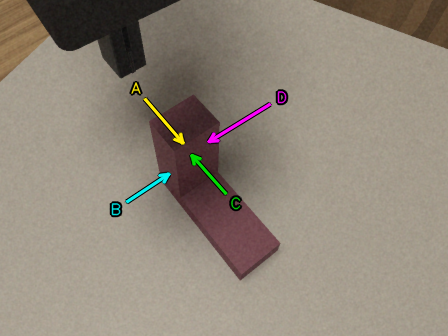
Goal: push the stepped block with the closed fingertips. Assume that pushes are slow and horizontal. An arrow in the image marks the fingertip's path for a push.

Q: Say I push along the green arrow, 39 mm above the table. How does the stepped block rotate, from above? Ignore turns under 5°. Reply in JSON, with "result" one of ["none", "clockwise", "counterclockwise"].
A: {"result": "none"}
